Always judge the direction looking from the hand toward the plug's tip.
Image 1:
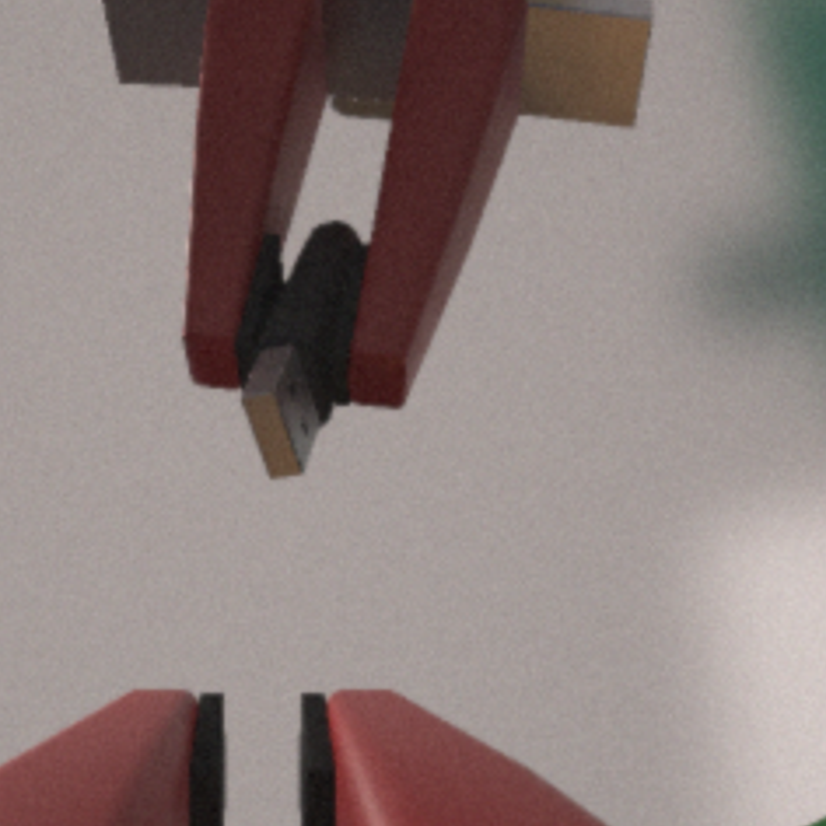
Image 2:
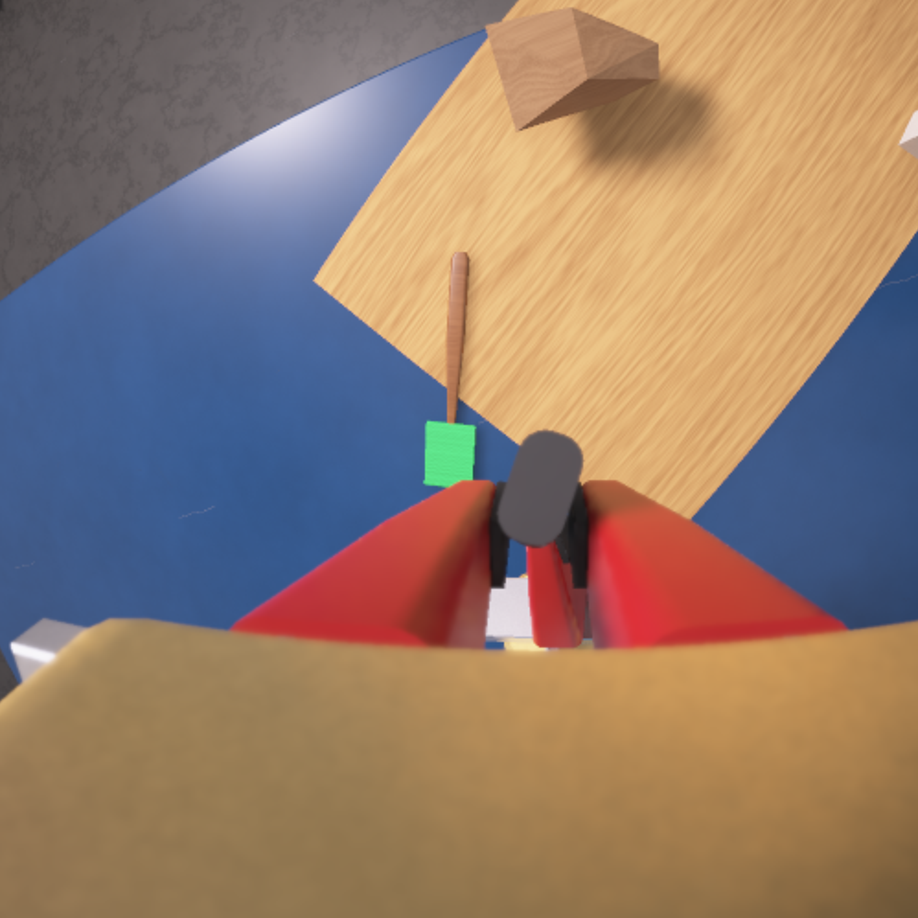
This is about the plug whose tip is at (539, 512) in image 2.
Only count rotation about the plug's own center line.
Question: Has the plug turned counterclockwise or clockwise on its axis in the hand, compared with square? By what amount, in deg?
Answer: clockwise, 18°

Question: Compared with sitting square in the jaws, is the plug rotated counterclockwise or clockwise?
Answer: clockwise

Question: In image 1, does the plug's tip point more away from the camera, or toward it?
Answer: toward
